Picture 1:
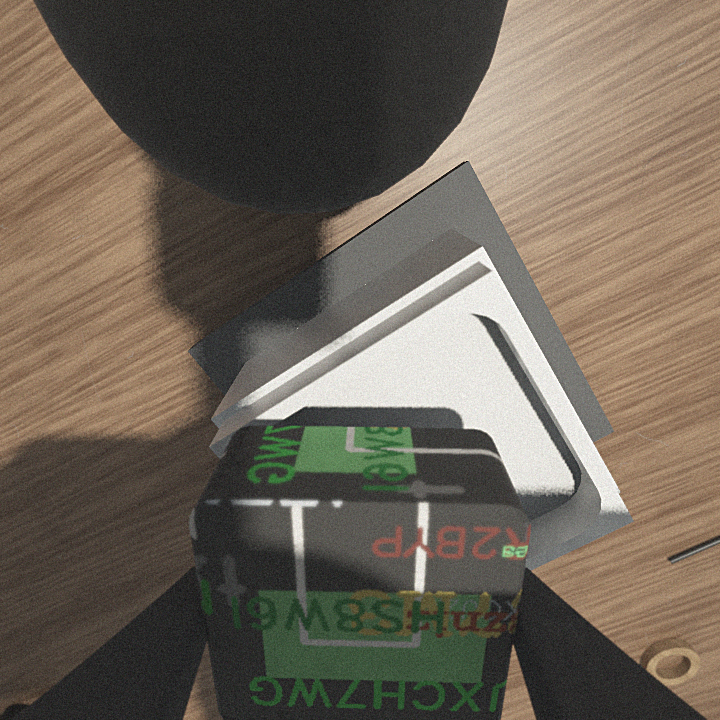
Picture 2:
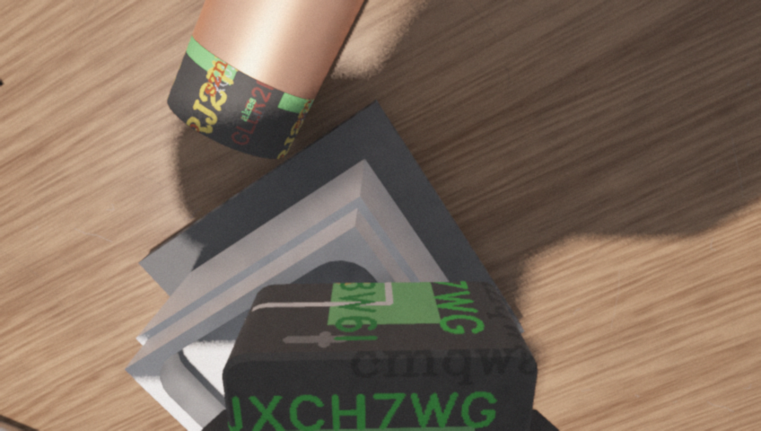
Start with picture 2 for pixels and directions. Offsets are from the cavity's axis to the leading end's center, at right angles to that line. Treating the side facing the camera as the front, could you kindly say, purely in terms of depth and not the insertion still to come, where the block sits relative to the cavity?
In front of it
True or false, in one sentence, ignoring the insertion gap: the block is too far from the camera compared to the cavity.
False, it is not too far from the camera.
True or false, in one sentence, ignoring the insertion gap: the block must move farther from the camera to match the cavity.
True, it must move farther from the camera.
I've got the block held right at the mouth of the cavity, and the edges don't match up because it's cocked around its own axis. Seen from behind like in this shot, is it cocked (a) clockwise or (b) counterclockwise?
a
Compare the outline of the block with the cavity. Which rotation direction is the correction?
Counterclockwise
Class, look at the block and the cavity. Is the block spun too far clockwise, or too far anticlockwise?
clockwise
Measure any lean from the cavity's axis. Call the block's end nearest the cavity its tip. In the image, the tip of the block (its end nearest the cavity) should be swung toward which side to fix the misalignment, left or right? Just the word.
right
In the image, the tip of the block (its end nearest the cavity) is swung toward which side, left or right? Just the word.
left
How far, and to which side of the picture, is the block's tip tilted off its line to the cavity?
2° to the left
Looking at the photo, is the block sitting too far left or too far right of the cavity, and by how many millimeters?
Too far right, 13 mm
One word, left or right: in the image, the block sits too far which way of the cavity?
right
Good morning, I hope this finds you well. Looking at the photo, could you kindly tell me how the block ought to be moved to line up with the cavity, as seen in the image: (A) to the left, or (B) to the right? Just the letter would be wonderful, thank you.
A
